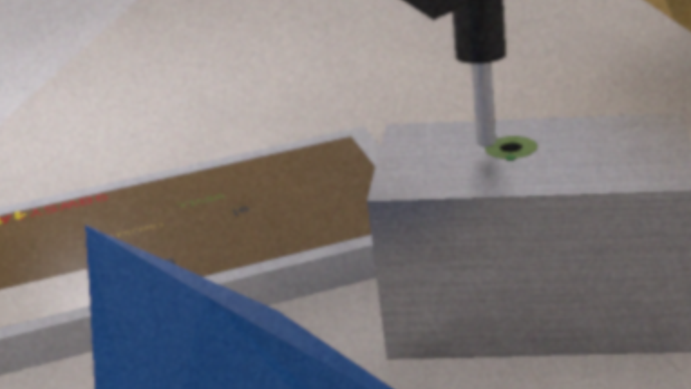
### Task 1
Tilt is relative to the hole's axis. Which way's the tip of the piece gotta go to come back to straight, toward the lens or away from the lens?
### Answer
Away
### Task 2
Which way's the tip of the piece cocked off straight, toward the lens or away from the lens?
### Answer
Toward
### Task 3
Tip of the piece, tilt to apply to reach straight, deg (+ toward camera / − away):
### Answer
-4°
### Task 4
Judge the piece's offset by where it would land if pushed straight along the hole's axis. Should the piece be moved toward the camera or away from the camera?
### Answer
away from the camera
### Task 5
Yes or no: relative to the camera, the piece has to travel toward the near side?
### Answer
No
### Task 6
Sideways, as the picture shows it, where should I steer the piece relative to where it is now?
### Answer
Further right
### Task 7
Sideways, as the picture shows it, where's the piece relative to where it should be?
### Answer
Too far left
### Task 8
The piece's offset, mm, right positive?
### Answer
-4.9 mm
